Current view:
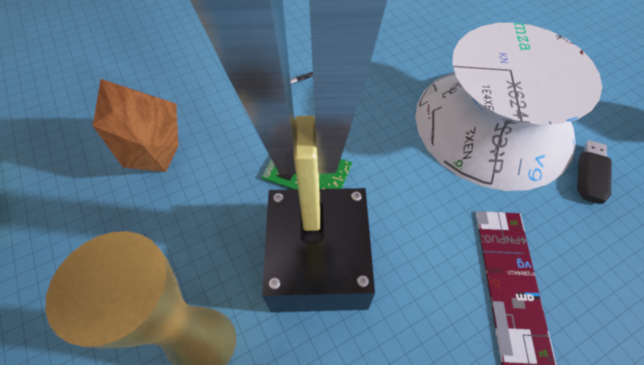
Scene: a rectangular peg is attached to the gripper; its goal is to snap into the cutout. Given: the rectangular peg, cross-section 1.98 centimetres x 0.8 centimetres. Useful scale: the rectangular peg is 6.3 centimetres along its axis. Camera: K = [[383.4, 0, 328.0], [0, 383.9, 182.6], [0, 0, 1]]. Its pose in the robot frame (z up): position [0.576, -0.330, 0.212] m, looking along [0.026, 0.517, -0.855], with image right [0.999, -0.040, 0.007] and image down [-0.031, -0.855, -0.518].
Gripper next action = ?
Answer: It's lined up and straight, so slide it straight in.
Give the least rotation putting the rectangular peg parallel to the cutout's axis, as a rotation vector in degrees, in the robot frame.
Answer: [0, 0, 0]
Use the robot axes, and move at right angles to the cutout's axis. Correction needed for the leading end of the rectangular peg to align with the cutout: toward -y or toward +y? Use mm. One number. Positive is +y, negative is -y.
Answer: -1.0
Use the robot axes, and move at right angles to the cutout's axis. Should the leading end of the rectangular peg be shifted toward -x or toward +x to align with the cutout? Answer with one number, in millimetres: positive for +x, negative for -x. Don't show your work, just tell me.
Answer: 0.0
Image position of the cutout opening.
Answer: (312, 220)
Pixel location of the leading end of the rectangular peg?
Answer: (311, 213)
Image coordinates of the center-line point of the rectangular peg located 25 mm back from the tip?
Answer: (309, 187)
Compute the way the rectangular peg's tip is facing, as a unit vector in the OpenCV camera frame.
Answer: [0.00, 0.52, 0.86]
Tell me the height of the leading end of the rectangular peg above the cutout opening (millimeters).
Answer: 6.7
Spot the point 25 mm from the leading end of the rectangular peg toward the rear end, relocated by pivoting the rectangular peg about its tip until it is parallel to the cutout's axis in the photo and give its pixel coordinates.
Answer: (309, 187)
